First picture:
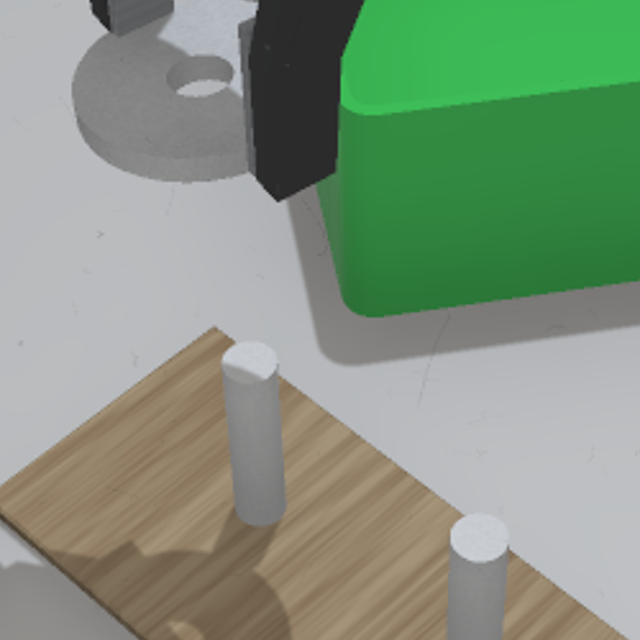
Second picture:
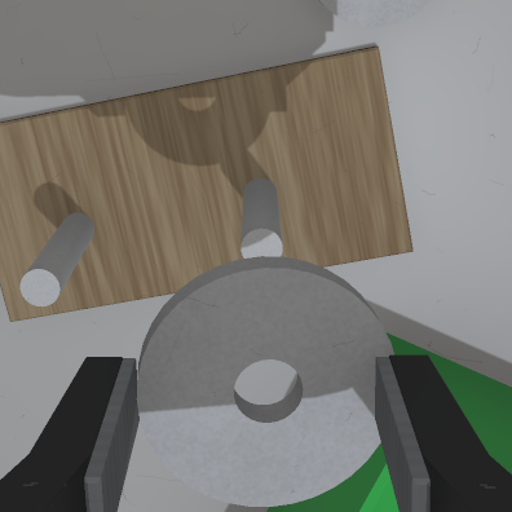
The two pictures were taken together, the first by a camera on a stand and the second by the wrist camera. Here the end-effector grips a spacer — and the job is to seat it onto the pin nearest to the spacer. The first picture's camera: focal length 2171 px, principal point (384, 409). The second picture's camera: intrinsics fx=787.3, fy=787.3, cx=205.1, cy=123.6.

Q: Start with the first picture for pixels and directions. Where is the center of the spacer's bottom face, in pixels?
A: (204, 100)
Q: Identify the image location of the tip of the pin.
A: (249, 362)
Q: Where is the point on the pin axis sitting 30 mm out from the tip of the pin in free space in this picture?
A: (239, 237)
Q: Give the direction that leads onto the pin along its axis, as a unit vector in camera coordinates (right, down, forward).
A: [0.00, 0.63, 0.78]
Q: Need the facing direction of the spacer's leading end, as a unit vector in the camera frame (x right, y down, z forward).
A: [0.07, 0.69, 0.72]
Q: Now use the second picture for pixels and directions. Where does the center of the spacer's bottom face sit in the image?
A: (264, 374)
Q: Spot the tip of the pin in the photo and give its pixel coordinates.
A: (261, 248)
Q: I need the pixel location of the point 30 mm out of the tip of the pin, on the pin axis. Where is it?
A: (263, 307)
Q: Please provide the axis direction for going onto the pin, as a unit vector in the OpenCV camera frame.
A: [0.06, -0.21, 0.98]
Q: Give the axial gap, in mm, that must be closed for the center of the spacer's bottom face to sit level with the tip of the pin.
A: 61.2 mm
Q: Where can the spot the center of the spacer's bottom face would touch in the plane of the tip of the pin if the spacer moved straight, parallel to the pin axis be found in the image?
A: (260, 230)
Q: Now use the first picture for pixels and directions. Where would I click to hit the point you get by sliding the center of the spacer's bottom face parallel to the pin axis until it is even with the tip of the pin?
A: (229, 374)
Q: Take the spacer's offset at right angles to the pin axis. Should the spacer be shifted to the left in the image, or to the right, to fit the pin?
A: It should be shifted to the right.
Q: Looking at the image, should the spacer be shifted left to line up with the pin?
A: No
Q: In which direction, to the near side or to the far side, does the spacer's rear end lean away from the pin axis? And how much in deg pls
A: Far side, 5.4°
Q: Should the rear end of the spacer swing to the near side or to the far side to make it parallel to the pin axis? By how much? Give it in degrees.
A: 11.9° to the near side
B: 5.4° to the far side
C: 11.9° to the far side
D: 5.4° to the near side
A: D
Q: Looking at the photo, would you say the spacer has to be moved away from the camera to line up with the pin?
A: Yes
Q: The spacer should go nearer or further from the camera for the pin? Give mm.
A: Further, 2.2 mm.
